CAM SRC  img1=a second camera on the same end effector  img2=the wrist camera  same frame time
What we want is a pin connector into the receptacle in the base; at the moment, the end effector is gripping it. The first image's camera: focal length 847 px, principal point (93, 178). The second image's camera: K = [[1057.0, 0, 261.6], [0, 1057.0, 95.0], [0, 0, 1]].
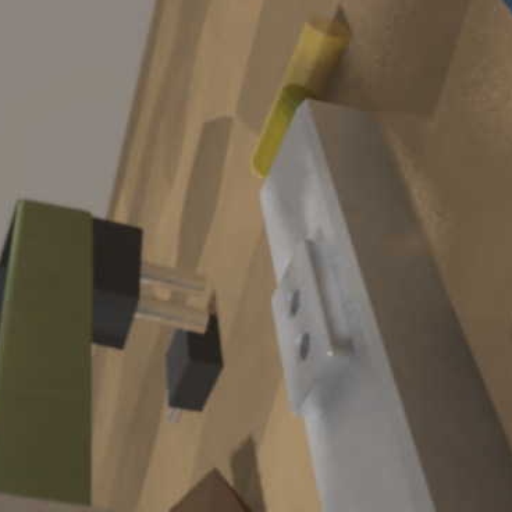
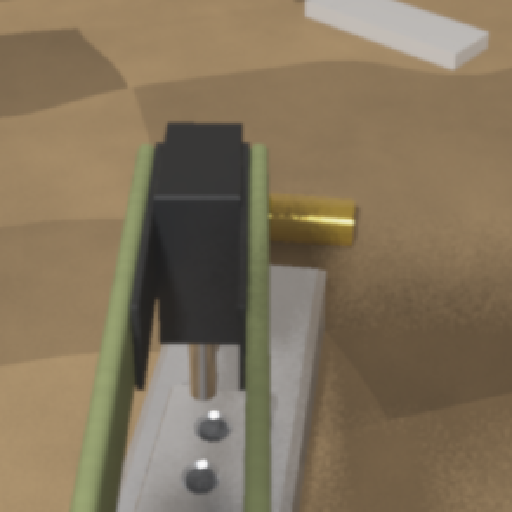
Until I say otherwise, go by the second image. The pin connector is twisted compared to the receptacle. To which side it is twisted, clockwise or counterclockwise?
Counterclockwise
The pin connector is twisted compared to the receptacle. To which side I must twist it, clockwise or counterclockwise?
Clockwise
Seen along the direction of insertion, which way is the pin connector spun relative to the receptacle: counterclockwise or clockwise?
It's spun counterclockwise.
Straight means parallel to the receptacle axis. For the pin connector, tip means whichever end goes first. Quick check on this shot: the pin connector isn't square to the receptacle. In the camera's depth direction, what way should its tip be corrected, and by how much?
Away from the camera, 5°
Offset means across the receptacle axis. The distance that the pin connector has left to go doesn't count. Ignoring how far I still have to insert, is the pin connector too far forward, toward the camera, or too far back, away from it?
It's too far back.
